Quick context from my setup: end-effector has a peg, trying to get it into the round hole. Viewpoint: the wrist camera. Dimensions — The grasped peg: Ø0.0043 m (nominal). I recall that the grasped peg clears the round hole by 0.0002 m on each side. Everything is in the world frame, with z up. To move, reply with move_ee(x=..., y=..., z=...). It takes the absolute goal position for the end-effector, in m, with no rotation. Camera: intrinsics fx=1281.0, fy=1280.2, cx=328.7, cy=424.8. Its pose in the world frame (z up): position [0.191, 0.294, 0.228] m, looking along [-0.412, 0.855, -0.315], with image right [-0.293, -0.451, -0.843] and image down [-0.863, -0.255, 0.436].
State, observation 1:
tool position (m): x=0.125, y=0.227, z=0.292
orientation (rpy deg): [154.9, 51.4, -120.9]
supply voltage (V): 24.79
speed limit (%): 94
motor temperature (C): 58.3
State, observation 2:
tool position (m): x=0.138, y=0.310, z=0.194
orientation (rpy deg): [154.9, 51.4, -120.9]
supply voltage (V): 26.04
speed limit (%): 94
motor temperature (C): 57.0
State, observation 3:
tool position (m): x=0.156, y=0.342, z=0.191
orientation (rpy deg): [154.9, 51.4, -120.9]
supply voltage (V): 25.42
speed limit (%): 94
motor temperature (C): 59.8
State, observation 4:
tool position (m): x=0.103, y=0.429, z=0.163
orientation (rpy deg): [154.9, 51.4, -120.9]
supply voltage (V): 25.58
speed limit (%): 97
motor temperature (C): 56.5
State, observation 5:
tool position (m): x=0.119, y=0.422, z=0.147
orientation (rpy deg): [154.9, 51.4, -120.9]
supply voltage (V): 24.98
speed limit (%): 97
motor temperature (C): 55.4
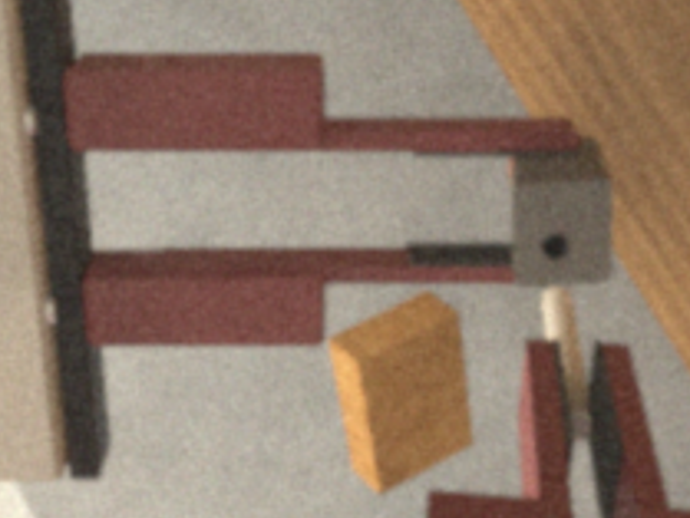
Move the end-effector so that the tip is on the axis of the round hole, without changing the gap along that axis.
move_ee(x=0.119, y=0.421, z=0.146)

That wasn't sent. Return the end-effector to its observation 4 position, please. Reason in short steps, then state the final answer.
Now at x=0.119, y=0.422, z=0.147
Move by x=-0.016, y=0.007, z=0.016
x: 0.119 - 0.016 = 0.103
y: 0.422 + 0.007 = 0.429
z: 0.147 + 0.016 = 0.163
Answer: move_ee(x=0.103, y=0.429, z=0.163)

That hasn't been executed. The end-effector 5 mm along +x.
move_ee(x=0.124, y=0.422, z=0.147)

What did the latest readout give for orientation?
[154.9, 51.4, -120.9]
